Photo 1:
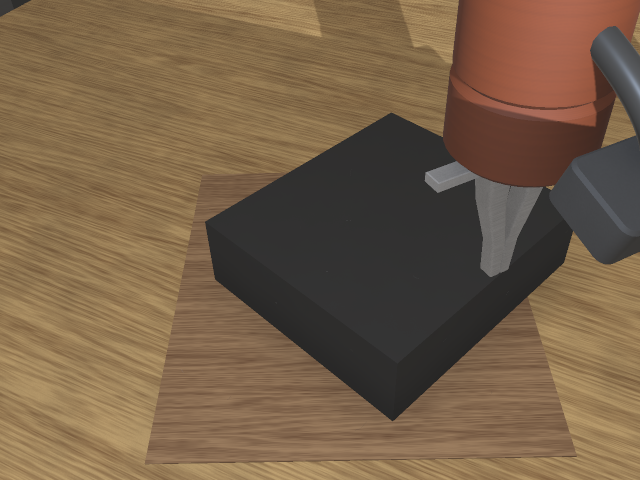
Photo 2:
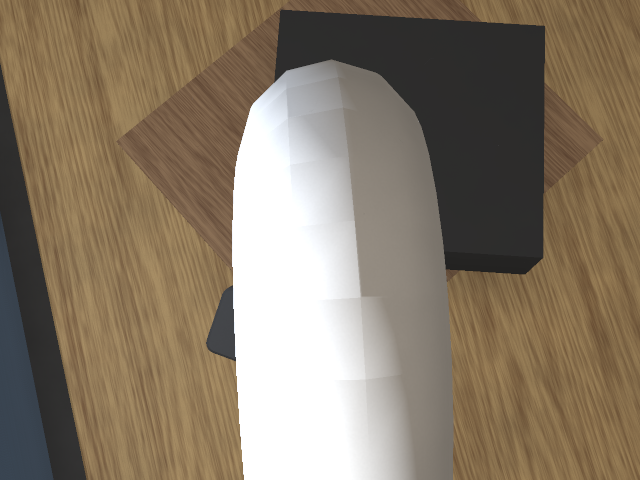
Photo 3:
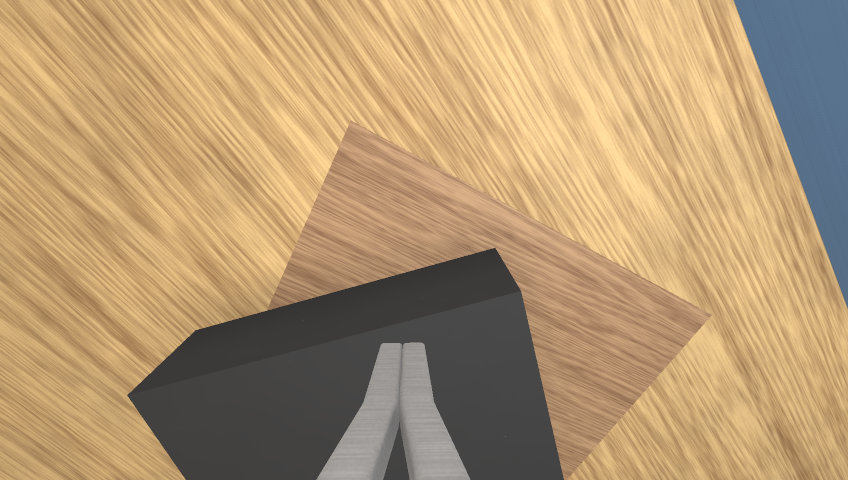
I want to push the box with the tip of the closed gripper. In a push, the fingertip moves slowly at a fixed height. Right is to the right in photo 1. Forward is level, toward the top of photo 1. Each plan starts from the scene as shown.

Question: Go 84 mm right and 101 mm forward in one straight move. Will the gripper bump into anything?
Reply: No

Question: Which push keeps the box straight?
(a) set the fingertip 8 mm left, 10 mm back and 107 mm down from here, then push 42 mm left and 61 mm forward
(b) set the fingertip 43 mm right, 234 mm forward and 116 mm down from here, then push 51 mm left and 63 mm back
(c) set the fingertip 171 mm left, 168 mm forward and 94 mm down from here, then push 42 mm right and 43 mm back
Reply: (b)

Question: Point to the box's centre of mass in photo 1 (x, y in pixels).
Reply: (391, 243)
